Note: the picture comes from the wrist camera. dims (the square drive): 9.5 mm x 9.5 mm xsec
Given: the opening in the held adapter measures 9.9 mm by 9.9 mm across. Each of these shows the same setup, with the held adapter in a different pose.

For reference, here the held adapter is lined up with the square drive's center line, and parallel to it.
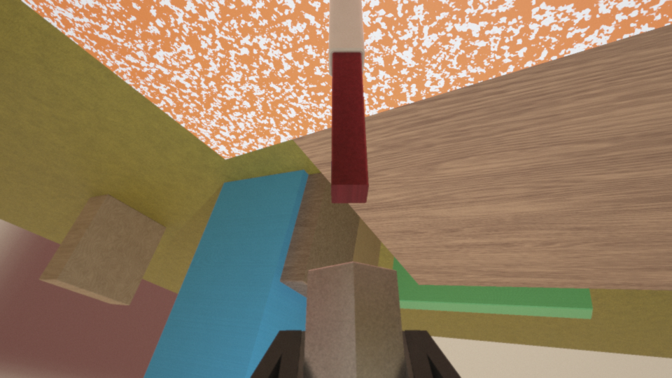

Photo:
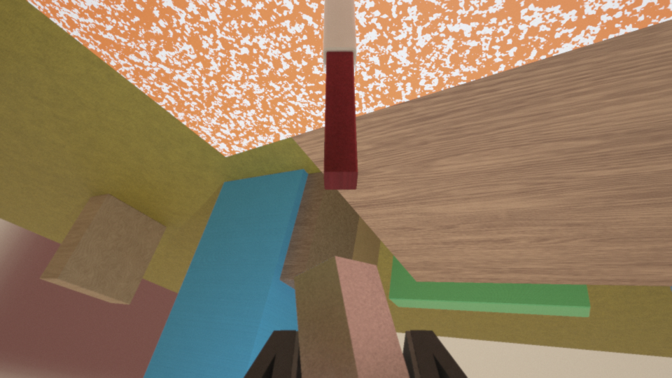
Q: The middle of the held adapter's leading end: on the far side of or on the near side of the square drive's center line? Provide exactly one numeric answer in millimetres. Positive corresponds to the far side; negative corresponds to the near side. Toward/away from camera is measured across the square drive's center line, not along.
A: -1.0
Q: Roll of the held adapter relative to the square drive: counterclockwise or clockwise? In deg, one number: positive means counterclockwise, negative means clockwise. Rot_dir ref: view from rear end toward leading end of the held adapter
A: 0
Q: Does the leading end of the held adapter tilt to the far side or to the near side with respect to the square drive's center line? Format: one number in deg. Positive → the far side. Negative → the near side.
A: 18
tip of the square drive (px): x=340, y=181
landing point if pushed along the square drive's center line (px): x=335, y=179

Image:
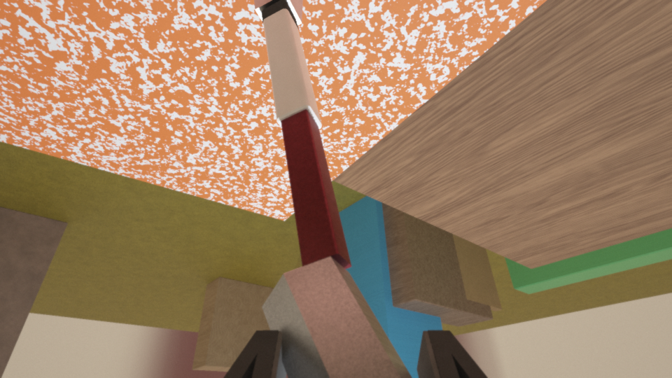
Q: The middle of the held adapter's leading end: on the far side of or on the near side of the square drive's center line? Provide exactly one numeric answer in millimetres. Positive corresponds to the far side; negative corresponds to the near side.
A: 0.4
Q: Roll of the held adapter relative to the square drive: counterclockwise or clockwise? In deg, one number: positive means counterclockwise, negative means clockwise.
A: 1
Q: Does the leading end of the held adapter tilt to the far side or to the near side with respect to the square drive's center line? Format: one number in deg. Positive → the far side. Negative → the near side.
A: 7
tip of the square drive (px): x=327, y=266
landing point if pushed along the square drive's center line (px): x=304, y=271

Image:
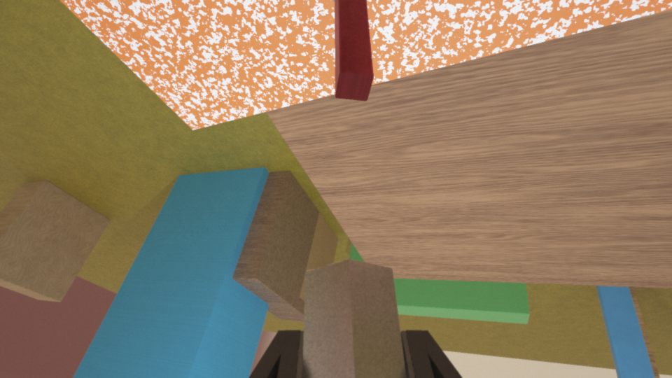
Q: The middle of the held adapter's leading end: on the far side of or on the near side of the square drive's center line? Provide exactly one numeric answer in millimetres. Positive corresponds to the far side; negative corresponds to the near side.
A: 12.3
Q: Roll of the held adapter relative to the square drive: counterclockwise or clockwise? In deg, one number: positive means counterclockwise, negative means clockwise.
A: 9
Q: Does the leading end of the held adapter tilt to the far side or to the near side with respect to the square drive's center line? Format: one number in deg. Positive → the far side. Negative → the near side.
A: 4
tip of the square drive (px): x=353, y=87
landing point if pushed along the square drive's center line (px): x=344, y=118

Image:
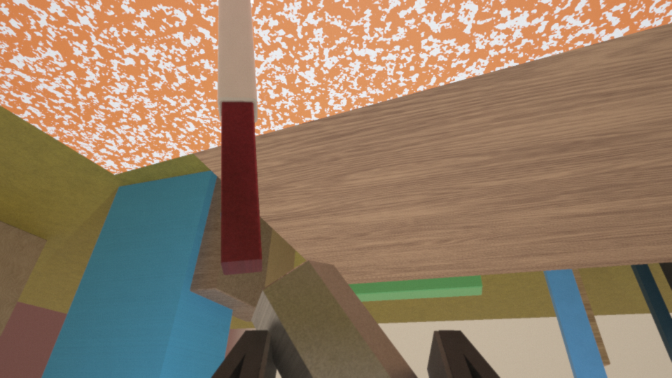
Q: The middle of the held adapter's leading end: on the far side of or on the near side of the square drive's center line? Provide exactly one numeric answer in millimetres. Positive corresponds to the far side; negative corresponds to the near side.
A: -5.0
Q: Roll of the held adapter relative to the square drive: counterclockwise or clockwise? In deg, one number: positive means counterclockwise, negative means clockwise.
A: -17
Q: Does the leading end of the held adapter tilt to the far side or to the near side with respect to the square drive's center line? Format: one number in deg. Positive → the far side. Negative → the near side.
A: 13
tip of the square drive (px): x=242, y=267
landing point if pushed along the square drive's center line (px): x=290, y=255

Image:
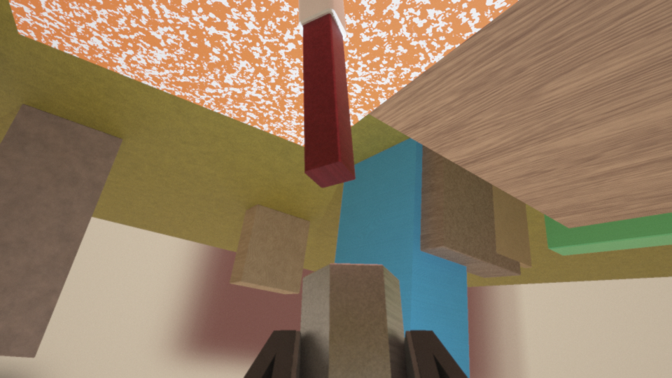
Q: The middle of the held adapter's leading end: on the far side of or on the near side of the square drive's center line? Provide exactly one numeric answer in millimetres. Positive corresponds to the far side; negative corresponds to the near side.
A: 7.8
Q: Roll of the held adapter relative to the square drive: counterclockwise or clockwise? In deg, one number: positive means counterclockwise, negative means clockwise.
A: 1
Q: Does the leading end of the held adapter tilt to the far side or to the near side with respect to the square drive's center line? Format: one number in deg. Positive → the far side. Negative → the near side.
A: 4
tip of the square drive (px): x=330, y=175
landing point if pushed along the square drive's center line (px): x=345, y=189

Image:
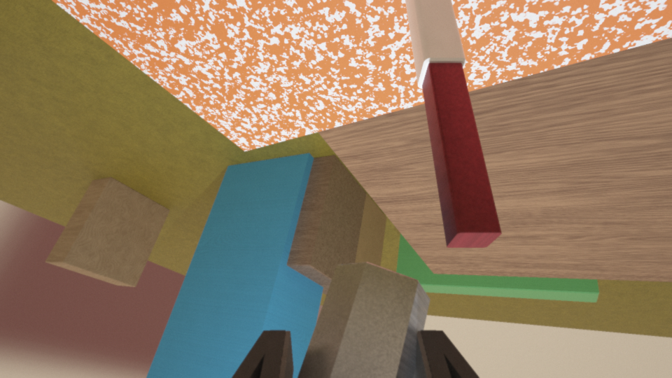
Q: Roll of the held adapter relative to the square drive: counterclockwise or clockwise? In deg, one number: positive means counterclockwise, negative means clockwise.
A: 25
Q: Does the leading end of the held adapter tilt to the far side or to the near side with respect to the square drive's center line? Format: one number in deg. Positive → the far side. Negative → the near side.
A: 5
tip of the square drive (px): x=472, y=240
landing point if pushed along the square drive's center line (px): x=381, y=248

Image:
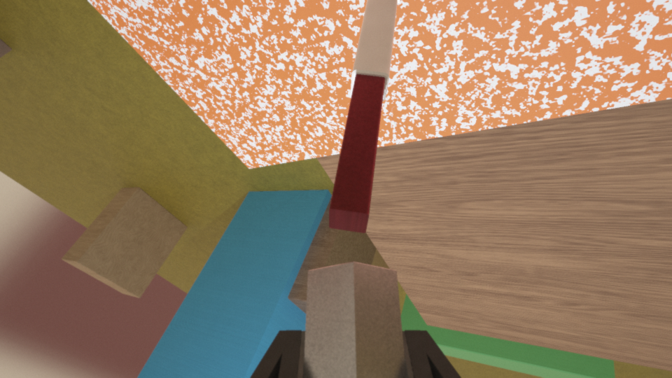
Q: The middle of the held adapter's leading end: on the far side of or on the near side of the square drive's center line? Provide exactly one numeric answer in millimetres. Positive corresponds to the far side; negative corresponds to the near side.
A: 2.5
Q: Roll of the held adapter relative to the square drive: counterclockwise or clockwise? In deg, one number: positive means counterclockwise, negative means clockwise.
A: 1
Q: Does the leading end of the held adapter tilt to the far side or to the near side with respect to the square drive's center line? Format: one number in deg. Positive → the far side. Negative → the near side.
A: -3
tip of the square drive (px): x=348, y=221
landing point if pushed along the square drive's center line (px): x=358, y=227
